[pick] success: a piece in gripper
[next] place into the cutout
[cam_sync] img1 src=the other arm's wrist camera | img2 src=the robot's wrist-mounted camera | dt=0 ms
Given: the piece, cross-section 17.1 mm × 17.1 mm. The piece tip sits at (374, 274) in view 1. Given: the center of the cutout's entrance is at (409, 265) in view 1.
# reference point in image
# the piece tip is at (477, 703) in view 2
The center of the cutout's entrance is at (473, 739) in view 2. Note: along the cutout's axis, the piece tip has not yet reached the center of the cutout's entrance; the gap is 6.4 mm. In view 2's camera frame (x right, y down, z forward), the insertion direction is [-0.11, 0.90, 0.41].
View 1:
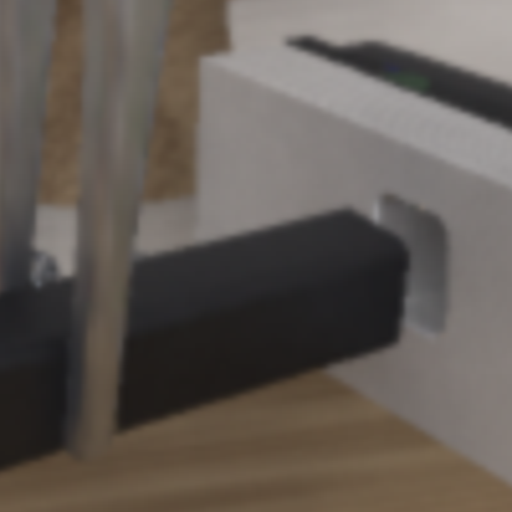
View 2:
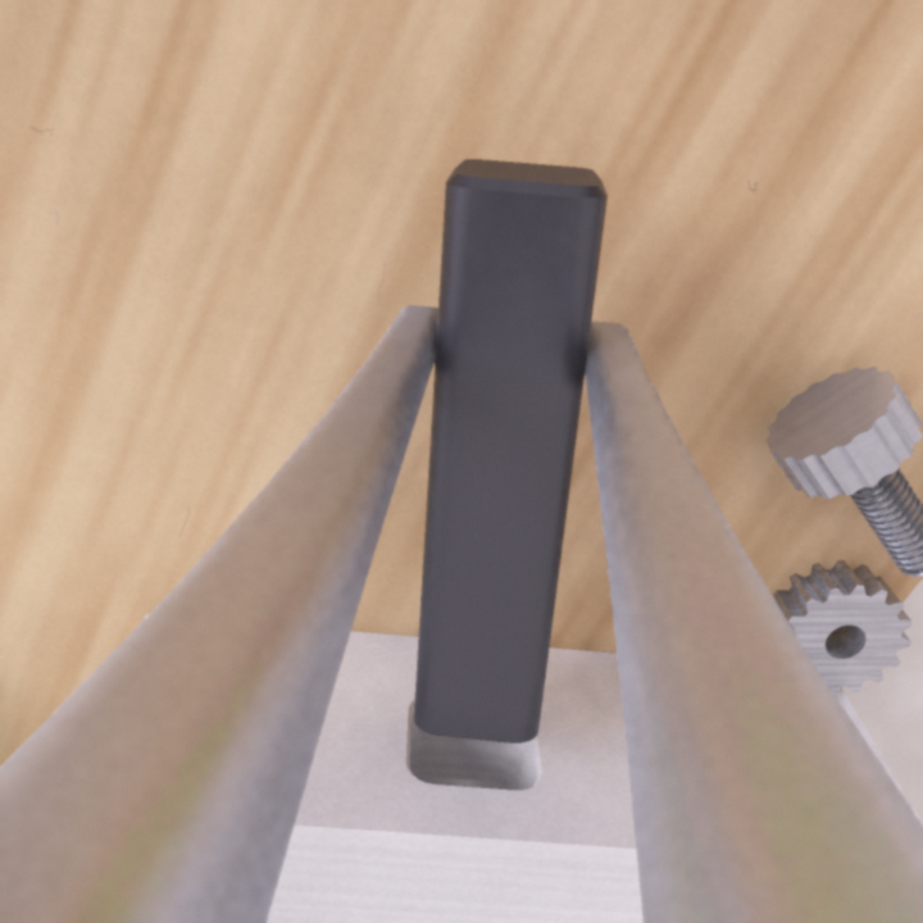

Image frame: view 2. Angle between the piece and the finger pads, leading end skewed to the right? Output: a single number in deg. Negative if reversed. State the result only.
0

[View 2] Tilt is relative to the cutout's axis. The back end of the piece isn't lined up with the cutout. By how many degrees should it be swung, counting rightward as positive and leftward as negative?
+3°

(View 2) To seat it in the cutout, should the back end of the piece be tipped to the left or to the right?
right

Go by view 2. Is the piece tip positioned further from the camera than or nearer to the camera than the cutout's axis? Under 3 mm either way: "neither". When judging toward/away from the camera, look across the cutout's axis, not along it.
neither

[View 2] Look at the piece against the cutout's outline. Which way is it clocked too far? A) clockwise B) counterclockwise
A

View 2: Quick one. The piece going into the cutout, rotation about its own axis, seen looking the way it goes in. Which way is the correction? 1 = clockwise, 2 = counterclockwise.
2

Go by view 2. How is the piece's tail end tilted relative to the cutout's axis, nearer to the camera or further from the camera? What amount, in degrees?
0°
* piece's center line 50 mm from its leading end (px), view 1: (66, 361)
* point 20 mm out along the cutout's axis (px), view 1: (296, 294)
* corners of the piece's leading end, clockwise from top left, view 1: (348, 208), (410, 245), (400, 342), (339, 301)
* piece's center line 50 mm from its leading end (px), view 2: (509, 367)
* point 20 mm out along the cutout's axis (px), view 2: (490, 623)
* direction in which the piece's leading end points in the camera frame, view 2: [-0.07, 0.91, 0.41]
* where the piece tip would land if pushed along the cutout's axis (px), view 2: (472, 739)
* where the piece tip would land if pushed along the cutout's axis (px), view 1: (409, 265)

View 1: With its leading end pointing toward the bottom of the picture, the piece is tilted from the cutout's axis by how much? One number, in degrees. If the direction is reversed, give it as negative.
-1

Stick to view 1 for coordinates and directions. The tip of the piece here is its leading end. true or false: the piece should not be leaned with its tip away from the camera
true
